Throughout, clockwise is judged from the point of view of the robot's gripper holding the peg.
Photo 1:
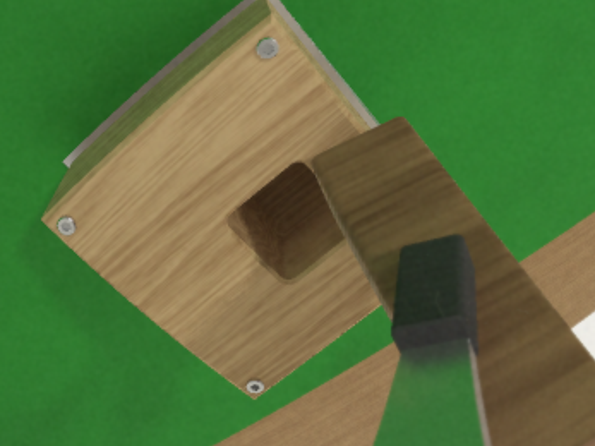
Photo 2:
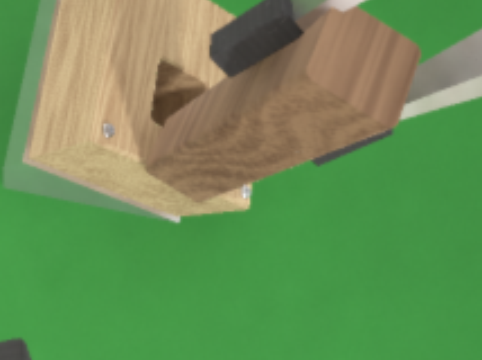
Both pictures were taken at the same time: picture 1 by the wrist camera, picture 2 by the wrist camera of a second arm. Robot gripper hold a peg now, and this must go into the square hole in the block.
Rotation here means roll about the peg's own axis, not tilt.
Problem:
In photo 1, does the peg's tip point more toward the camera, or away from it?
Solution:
away
